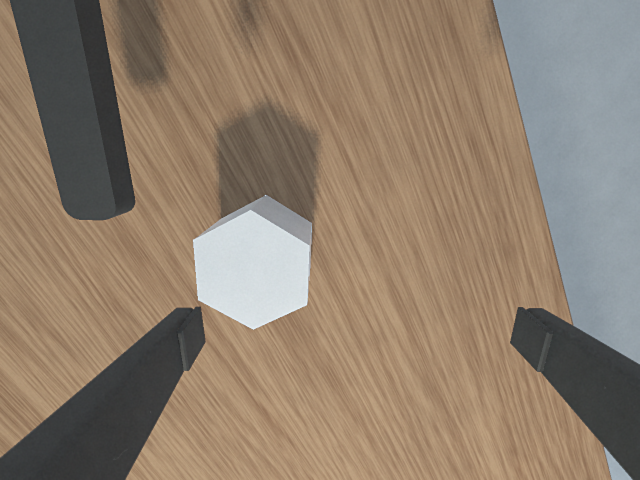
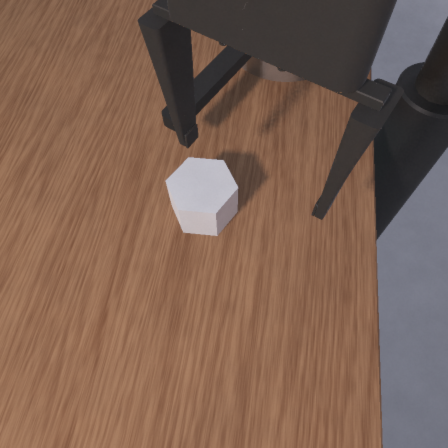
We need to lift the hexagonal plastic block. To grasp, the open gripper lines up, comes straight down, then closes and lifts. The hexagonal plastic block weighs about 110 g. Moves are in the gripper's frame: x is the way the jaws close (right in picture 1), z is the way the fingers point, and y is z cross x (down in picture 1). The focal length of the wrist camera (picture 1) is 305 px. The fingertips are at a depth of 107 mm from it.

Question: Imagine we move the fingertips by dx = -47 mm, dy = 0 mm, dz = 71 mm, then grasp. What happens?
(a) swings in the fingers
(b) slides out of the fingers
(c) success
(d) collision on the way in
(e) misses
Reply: c

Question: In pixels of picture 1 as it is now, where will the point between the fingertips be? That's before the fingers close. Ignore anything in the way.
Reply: (262, 253)

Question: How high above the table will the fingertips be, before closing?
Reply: 22 mm

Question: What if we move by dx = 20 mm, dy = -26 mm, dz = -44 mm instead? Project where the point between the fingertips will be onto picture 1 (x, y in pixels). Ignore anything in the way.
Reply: (496, 339)

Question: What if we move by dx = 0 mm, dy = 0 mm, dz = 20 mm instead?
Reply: (351, 296)

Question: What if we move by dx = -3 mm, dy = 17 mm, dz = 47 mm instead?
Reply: (340, 301)

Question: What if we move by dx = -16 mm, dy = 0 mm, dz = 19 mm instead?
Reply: (313, 298)

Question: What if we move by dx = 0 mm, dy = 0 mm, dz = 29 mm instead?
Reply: (350, 287)

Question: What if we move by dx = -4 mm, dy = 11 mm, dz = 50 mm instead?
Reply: (339, 287)

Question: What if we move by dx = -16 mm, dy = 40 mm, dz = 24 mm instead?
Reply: (315, 369)

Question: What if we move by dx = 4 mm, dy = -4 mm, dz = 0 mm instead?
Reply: (371, 315)
